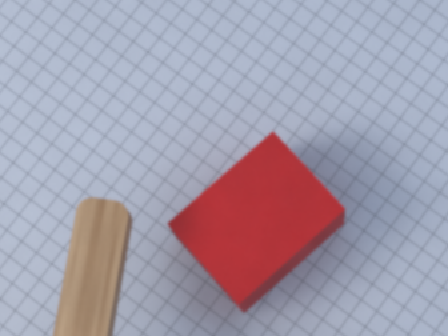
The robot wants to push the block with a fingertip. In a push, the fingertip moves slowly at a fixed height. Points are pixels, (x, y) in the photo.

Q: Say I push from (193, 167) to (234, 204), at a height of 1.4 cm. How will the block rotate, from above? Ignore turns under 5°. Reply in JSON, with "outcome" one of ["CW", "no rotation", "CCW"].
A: {"outcome": "no rotation"}
